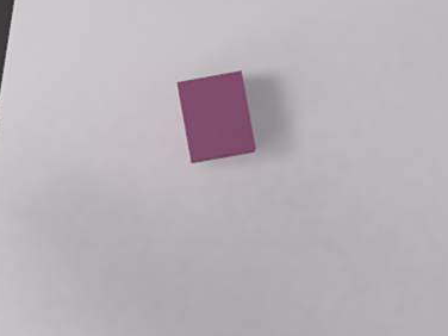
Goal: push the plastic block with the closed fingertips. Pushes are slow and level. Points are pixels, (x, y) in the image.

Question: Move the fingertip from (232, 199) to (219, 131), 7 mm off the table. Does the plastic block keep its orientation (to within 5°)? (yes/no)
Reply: yes

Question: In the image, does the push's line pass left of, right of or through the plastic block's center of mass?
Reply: Through it
